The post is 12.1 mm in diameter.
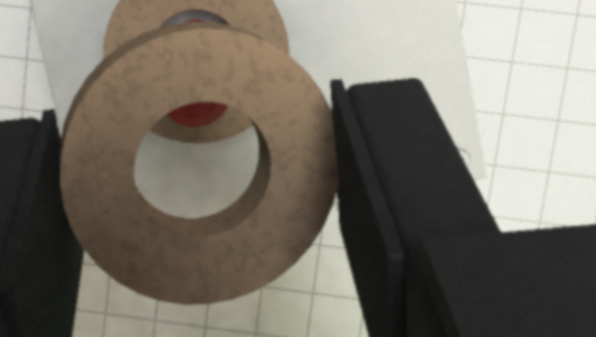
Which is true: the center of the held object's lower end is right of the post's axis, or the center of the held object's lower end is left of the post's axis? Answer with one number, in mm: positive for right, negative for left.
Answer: 0.4
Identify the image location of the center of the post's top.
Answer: [193, 94]
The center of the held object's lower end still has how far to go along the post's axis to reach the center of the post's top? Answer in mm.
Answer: 23.0 mm
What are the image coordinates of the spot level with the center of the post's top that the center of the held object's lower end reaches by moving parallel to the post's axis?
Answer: [195, 106]
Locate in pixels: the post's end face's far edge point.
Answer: [192, 118]
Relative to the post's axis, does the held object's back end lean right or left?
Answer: right
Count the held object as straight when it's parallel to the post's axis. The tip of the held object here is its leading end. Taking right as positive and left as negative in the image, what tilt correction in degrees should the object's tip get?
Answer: 11°
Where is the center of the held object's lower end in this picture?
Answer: [194, 154]
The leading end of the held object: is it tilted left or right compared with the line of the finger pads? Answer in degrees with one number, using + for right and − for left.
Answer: -12
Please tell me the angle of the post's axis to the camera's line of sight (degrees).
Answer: 15
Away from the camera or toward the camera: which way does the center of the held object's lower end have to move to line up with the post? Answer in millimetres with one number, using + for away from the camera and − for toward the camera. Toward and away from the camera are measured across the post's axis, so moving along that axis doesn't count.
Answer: -1.9
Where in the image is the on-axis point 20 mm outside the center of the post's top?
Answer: [192, 133]
